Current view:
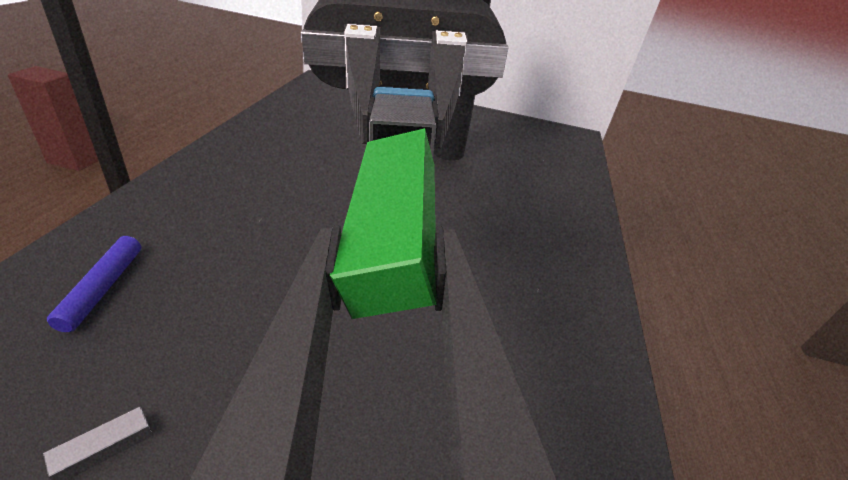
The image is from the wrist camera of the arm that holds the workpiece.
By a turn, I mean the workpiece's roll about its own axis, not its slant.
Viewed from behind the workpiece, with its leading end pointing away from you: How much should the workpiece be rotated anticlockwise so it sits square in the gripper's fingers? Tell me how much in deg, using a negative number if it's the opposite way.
-16

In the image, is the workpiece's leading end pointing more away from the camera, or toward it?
Away
